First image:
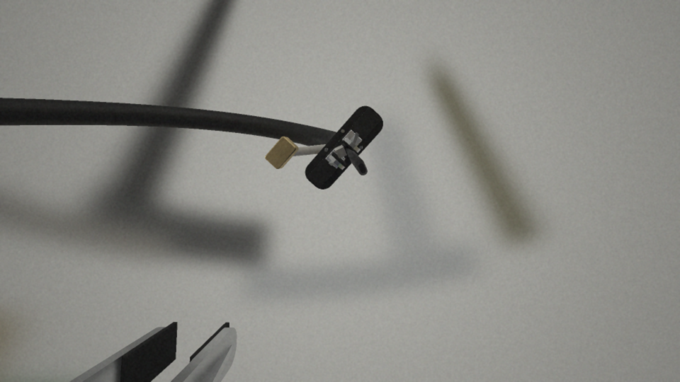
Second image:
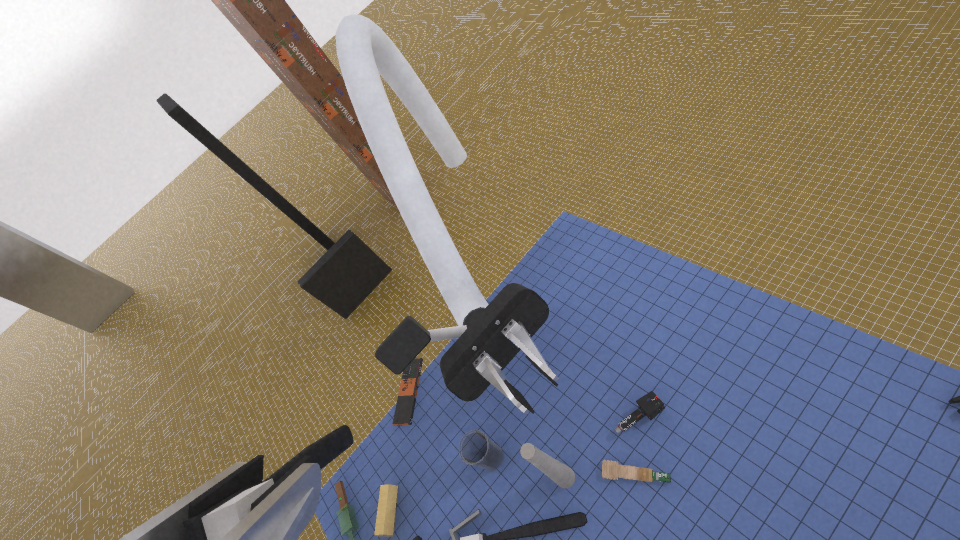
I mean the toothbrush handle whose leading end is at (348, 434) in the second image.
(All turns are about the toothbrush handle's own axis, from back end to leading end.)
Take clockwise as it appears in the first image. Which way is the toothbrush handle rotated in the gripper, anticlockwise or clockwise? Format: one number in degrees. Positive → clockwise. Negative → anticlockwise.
23.5
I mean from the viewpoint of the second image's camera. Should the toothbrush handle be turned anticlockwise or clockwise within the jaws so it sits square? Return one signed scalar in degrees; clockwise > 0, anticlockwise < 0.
23.5
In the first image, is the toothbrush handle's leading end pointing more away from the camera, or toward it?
Toward
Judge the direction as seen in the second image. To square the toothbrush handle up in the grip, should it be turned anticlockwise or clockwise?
Clockwise
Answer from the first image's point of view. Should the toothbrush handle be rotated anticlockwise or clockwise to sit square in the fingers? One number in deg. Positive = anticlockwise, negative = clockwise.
23.5
